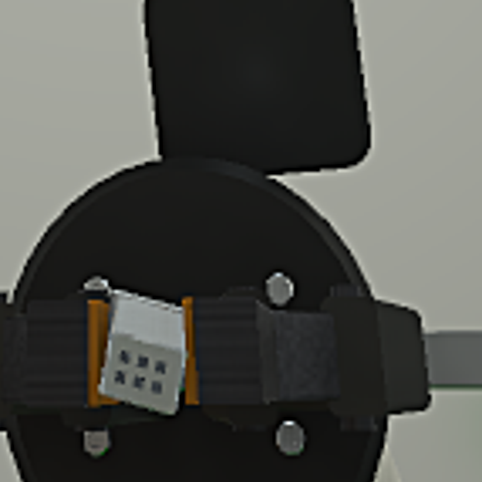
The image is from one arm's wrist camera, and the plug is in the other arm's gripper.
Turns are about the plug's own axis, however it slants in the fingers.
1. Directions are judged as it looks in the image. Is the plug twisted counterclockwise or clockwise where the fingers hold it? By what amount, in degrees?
clockwise, 16 deg
